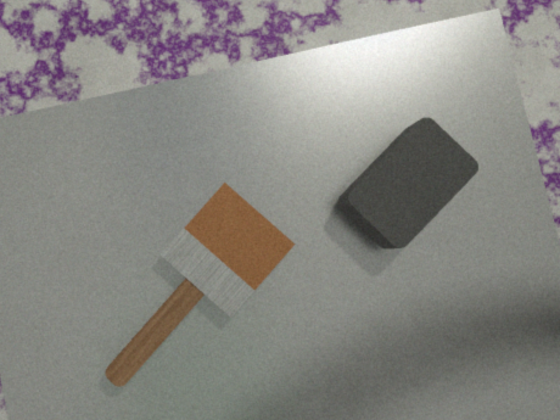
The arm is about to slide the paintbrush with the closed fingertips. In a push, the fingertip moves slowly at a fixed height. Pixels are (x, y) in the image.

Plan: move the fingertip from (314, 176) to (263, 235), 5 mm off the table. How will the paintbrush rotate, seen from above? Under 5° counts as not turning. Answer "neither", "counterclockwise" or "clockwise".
neither
